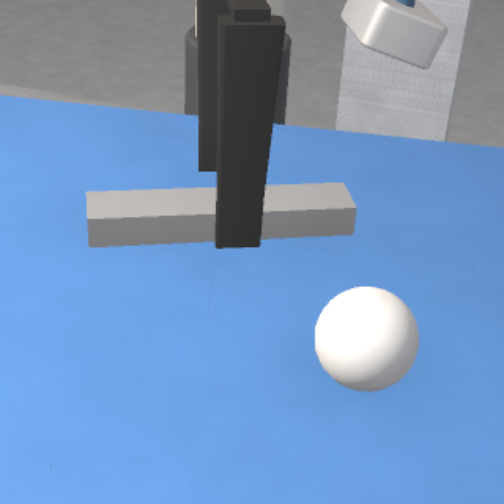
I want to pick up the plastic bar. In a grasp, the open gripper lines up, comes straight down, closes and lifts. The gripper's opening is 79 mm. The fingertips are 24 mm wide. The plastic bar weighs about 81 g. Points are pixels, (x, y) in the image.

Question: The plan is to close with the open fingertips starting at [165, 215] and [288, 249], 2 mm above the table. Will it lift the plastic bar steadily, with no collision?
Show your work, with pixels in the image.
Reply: Way in: a finger hits the plastic bar at [147, 198].
Answer: No.
